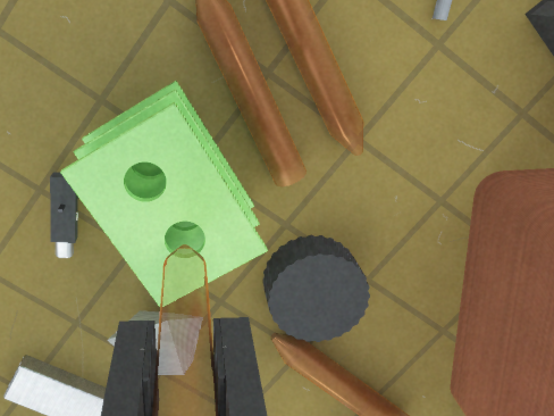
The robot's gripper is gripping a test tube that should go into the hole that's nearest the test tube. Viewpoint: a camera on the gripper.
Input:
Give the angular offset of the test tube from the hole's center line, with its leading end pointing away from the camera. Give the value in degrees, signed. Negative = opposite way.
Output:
0
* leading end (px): (184, 248)
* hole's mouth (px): (184, 239)
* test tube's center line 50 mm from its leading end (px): (185, 363)
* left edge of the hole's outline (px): (164, 239)
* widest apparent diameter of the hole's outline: 41 px
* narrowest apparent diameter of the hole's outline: 37 px
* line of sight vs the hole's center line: 28°
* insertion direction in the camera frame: [-0.01, -0.31, 0.95]
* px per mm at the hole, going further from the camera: 2.8
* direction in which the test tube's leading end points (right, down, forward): [-0.02, -0.30, 0.95]
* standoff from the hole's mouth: 5.7 mm
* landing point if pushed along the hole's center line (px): (184, 239)
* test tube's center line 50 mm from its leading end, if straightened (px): (184, 364)
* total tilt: 0°
